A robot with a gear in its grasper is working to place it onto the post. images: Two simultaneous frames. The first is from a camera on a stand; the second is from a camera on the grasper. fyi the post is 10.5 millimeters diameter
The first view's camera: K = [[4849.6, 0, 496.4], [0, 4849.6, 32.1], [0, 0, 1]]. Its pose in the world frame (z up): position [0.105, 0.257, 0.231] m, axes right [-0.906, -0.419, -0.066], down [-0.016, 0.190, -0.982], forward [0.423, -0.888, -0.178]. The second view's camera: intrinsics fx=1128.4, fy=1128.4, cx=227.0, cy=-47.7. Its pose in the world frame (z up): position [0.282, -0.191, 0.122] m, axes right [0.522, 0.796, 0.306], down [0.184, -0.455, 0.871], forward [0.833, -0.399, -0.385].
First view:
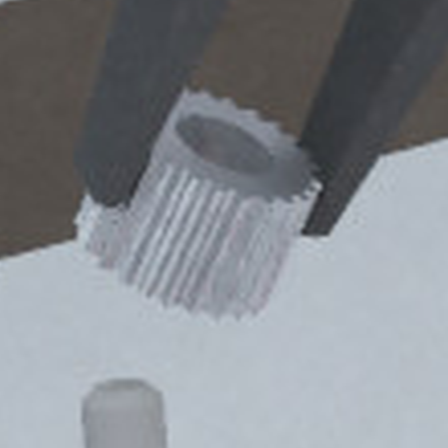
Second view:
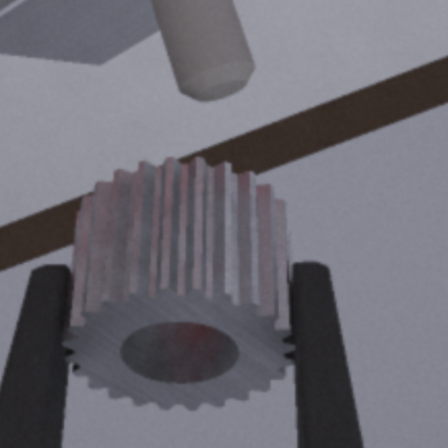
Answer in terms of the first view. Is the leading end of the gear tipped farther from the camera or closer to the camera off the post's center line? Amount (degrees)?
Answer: 17° farther

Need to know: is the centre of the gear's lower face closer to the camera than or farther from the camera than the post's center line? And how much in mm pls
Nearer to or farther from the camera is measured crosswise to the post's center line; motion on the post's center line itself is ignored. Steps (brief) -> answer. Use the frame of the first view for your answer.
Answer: The first view: leading end at (172, 258), post at (120, 385)
The second view: leading end at (183, 223), post at (221, 91)
Let g be the gap along the axis, d the offset away from the first view's camera, and s the offset to the right in the first view
s ≈ 7.8 mm
In the first view it looks 15.4 mm out along the axis: 0.97 g + 0.24 d = 15.4
In the second view it looks -9.7 mm across the axis (right is positive): -0.53 d - 0.85 s = -9.7
Solving: g = 14.4 mm, d = 5.8 mm
Answer: 5.8 mm farther

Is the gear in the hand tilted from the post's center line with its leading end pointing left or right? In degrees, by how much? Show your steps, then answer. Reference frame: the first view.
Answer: Leading end at (172, 258)
10 mm back along its center line: (202, 193)
If it were straight, that would be at (166, 181)
The difference has a component of 34.6 px right
At about 7.93 px/mm, that's 34.6 / 7.93 = 4.4 mm
Its back end leans asin(4.4 / 10) = 26° that way, so its leading end points left
Answer: 26° left
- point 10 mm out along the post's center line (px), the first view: (114, 308)
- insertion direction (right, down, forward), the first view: [0.07, 0.98, 0.18]
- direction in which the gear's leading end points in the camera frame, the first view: [-0.40, 0.84, 0.37]
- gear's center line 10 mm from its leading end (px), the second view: (181, 294)
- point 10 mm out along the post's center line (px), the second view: (245, 164)
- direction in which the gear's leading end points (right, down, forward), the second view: [0.00, -0.66, 0.75]
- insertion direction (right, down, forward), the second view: [-0.31, -0.87, 0.38]
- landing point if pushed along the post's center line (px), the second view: (151, 116)
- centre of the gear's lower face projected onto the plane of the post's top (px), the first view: (181, 368)

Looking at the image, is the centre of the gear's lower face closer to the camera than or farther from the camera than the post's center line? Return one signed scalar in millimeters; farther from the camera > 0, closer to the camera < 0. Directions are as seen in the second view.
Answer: 1.1

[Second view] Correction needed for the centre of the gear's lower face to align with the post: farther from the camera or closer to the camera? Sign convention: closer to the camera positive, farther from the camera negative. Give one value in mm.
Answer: 1.1
